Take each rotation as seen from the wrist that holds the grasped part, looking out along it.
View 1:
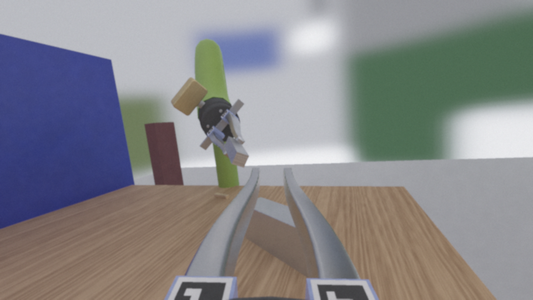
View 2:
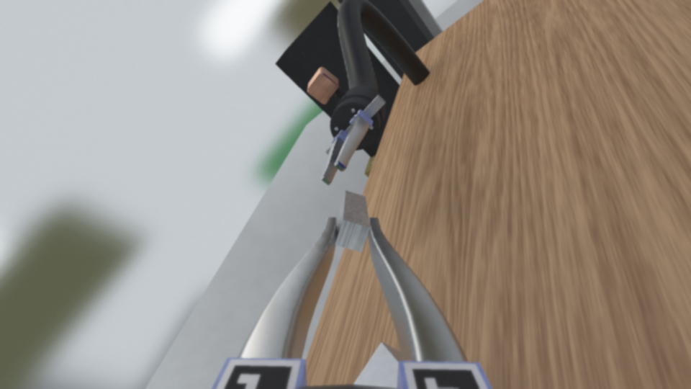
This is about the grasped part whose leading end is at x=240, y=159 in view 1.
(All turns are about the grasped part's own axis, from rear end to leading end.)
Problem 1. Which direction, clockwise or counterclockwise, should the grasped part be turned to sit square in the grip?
Counterclockwise

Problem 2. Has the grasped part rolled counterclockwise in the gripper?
No

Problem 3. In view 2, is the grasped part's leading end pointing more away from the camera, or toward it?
Away
